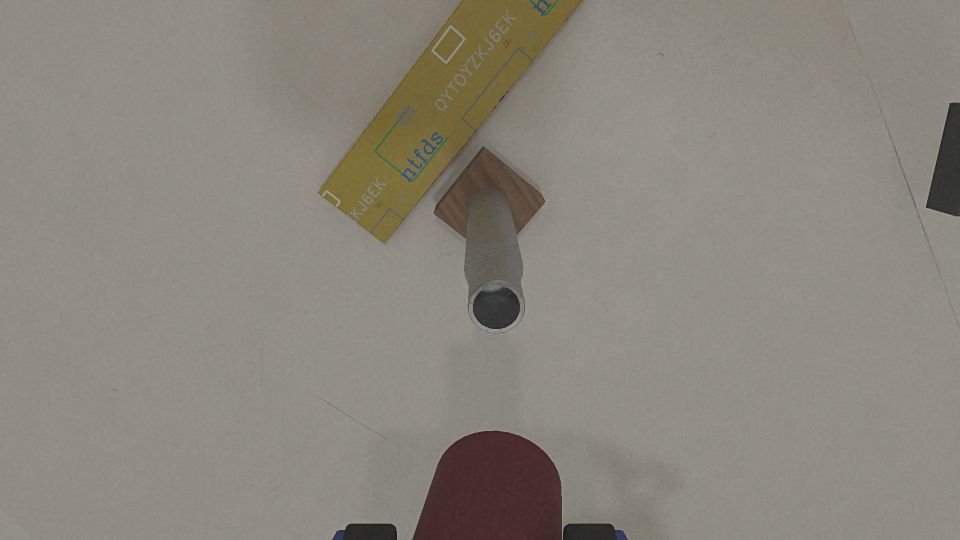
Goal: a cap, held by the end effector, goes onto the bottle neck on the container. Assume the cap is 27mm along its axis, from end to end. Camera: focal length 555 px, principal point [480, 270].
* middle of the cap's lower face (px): [497, 485]
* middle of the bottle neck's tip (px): [496, 307]

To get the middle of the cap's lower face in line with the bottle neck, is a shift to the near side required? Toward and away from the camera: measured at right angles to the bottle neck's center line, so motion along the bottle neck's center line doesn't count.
yes

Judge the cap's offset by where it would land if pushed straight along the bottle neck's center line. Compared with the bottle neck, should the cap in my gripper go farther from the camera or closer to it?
It should go closer to the camera.
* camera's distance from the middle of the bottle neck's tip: 14.9 cm
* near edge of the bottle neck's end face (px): [494, 280]
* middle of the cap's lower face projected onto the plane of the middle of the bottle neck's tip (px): [490, 317]

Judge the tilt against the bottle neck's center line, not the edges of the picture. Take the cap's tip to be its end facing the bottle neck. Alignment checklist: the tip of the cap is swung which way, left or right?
right

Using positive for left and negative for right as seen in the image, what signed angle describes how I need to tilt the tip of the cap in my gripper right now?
7°
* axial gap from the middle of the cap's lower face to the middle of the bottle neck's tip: 65.4 mm
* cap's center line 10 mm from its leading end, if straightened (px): [499, 534]
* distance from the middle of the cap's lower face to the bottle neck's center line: 3.3 mm
